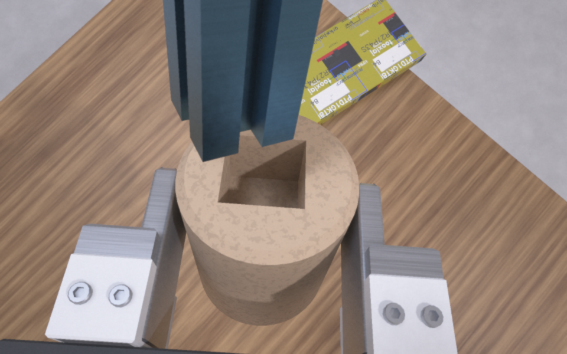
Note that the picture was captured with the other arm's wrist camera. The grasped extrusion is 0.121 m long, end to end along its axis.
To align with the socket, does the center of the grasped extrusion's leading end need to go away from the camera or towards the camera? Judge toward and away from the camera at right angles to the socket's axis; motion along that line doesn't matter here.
Towards
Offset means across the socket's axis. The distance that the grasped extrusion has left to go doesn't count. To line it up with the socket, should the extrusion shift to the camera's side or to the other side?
the camera's side
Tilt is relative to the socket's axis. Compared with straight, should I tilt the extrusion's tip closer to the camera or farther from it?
Farther from the camera.
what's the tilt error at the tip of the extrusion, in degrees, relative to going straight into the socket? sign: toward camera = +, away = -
+9°
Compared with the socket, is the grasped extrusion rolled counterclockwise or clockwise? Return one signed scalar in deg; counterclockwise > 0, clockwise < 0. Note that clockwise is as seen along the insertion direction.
29
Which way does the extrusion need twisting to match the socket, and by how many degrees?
Clockwise, 29°
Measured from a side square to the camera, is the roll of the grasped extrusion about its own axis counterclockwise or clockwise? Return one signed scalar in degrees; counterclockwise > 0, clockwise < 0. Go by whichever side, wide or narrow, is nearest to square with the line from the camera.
25
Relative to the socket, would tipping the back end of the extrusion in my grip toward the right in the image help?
No
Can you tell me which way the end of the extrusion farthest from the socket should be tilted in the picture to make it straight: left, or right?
Left
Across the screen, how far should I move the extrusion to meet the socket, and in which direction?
7.7 mm to the right
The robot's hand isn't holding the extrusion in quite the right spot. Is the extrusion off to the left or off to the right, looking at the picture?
It's off to the left.
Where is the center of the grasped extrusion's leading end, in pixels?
x=231, y=119
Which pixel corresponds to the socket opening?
x=264, y=169
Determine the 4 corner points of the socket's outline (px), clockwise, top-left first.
x=228, y=134, x=306, y=140, x=304, y=209, x=217, y=202
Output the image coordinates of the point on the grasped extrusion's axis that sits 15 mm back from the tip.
x=234, y=57
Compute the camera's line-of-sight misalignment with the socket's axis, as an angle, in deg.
34
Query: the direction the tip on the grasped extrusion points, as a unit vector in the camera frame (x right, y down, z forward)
[-0.14, 0.66, 0.74]
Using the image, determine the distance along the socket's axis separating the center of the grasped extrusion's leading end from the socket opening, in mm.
16.2
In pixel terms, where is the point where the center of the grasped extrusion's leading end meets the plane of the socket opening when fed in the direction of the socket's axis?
x=233, y=162
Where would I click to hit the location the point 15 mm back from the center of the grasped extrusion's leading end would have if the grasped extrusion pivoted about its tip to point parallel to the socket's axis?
x=228, y=65
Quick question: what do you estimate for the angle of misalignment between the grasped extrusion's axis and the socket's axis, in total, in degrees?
10
